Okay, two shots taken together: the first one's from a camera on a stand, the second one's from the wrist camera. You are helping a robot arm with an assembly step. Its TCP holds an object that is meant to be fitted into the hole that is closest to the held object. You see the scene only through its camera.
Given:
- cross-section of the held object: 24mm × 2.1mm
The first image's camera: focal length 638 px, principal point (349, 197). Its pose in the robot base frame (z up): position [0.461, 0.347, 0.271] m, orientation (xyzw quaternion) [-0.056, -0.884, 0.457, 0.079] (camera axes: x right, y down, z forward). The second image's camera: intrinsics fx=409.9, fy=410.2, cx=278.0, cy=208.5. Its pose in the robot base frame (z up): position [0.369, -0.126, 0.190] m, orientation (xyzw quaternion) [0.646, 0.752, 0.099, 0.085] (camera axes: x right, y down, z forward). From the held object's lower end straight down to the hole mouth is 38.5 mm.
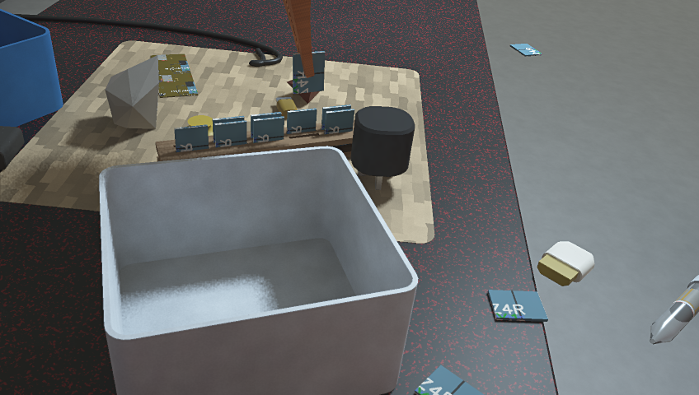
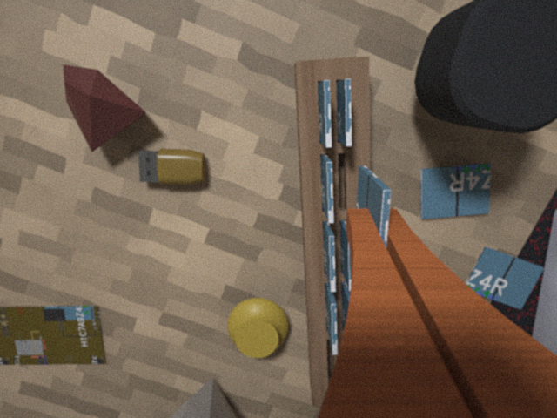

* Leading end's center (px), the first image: (308, 91)
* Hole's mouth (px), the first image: (304, 135)
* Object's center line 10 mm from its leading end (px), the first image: (308, 80)
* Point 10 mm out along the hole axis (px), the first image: (304, 124)
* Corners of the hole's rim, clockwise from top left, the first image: (288, 136), (318, 133), (319, 135), (289, 138)
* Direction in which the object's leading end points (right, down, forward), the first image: [-0.05, 0.81, 0.59]
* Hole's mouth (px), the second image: (342, 182)
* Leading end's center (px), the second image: (359, 200)
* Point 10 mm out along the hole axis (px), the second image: (346, 187)
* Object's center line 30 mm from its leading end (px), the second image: (382, 232)
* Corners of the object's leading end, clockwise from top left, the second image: (358, 165), (365, 165), (360, 234), (354, 234)
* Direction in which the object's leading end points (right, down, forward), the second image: [-0.01, -0.29, 0.96]
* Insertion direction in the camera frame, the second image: [0.00, -0.26, 0.97]
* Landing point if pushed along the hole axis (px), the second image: (342, 179)
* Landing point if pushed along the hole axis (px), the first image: (305, 135)

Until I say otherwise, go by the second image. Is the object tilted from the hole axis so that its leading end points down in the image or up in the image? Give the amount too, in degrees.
Up, 2 degrees

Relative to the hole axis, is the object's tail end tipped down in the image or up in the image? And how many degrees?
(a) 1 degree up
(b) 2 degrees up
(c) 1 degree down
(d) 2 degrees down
d

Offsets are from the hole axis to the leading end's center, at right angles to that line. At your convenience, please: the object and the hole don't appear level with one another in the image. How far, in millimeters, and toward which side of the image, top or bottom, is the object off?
Toward the top, 1.3 mm

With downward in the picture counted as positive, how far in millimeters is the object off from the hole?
-1.3 mm

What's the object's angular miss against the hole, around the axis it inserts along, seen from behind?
4 degrees clockwise

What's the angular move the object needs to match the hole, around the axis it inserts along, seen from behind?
4 degrees counterclockwise
